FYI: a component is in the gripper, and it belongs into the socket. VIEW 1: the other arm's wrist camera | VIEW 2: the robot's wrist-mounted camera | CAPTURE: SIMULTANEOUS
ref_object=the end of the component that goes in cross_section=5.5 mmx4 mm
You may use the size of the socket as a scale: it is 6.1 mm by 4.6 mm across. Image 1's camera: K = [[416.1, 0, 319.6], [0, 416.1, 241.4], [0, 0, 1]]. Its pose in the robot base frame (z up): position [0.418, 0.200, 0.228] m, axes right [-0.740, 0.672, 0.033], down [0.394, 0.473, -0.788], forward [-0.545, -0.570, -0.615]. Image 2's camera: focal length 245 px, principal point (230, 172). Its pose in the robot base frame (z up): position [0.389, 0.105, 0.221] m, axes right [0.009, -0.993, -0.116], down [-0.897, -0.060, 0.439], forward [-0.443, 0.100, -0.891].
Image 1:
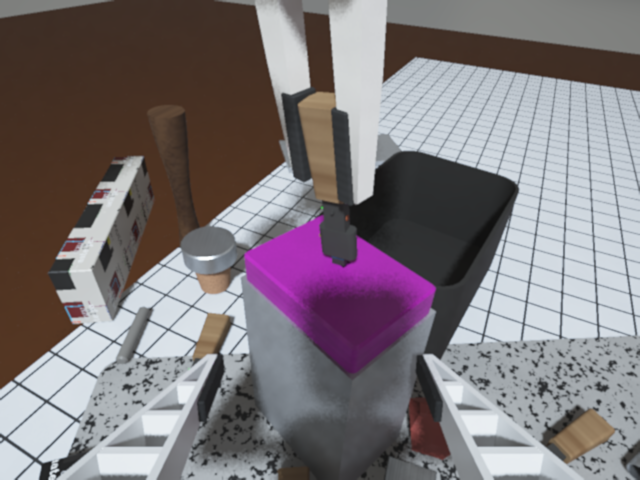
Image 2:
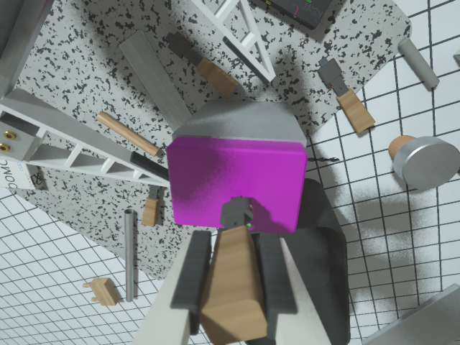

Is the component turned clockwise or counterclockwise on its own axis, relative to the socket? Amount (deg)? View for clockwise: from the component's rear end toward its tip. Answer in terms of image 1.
counterclockwise, 21°
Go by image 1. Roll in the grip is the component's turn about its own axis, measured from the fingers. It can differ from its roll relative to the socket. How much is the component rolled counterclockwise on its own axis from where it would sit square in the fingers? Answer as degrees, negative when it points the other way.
21
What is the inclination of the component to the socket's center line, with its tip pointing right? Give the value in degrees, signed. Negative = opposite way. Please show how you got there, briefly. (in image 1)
Tip at (340, 261)
50 mm back along its center line: (331, 149)
If it were straight, that would be at (349, 148)
The difference has a component of 18.2 px left
At about 2.99 px/mm, that's 18.2 / 2.99 = 6.1 mm
Its rear end leans asin(6.1 / 50) = 7° that way, so its tip points right
Final answer: 7
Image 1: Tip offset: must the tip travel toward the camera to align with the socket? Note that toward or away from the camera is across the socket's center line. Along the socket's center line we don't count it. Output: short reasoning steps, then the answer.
Image 1: tip at (340, 261), socket at (342, 261)
Image 2: tip at (236, 200), socket at (236, 201)
Let g be the gap along the axis, d the offset away from image 1's camera, and s the offset to the right in image 1
s ≈ -0.8 mm
In image 1 it looks -0.1 mm out along the axis: 0.76 g + 0.65 d = -0.1
In image 2 it looks -0.1 mm across the axis (right is positive): 0.75 d - 0.66 s = -0.1
Solving: g = 0.6 mm, d = -0.8 mm
Final answer: no
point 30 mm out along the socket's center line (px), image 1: (347, 199)
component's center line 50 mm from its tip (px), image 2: (234, 273)
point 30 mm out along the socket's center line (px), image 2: (230, 242)
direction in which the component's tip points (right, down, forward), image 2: [0.04, -0.35, 0.94]
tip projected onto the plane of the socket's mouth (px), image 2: (236, 199)
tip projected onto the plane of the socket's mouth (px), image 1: (340, 262)
